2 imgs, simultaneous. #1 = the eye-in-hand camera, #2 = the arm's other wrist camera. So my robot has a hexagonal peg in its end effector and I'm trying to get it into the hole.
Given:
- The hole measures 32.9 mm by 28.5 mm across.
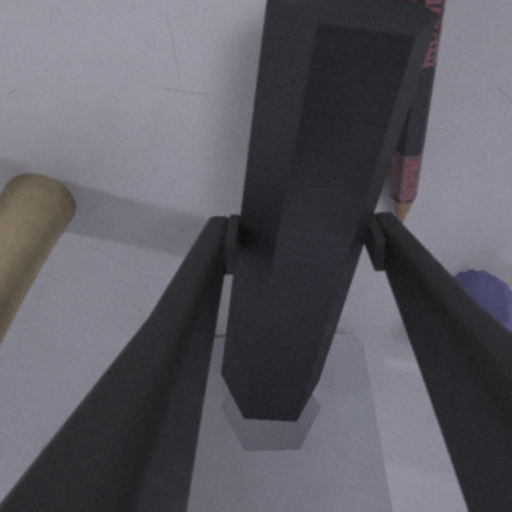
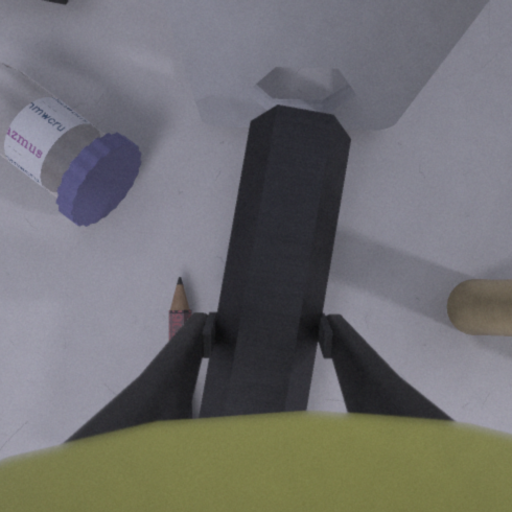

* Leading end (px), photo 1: (270, 377)
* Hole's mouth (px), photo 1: (272, 403)
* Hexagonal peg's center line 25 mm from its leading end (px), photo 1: (281, 327)
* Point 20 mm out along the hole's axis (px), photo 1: (270, 366)
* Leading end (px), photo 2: (301, 130)
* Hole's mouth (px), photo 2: (301, 94)
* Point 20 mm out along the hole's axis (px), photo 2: (301, 161)
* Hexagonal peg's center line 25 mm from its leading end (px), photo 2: (287, 211)
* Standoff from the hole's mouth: 9.4 mm
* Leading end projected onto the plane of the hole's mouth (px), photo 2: (301, 99)
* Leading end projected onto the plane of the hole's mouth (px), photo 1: (271, 393)

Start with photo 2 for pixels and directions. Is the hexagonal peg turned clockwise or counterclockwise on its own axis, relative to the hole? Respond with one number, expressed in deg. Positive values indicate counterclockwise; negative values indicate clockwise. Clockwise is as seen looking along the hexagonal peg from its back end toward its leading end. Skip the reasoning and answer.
0

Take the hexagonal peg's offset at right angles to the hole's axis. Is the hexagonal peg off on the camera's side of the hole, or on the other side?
the other side

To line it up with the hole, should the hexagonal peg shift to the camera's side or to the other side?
the camera's side

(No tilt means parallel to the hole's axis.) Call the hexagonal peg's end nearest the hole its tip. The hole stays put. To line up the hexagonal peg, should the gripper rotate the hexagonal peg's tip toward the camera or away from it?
Rotate the tip 2° toward the camera.

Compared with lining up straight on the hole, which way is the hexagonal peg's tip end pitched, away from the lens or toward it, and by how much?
Away from the lens, 2°

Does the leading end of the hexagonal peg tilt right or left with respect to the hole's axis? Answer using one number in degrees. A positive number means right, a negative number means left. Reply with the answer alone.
9

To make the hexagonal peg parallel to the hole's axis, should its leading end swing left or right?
Left

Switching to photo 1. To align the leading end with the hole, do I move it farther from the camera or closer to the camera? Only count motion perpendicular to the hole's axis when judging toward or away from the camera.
Closer

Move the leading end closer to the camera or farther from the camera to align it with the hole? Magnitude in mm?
3.2 mm closer
